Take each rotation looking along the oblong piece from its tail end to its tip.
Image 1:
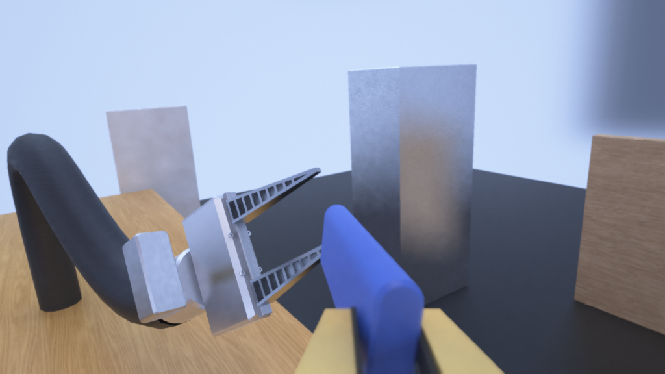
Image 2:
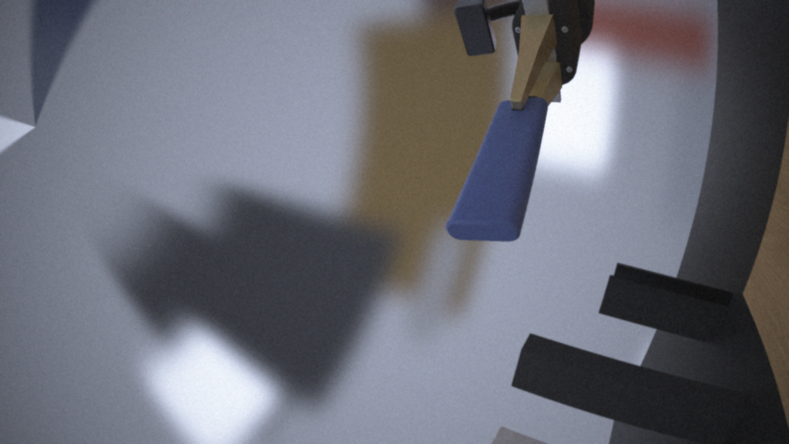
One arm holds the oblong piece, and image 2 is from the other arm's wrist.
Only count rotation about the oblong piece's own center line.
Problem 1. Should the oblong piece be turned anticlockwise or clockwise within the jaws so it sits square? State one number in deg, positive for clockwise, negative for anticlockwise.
-6
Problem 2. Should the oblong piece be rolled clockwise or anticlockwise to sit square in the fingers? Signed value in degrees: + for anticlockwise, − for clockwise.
6
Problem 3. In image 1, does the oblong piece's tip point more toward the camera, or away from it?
away
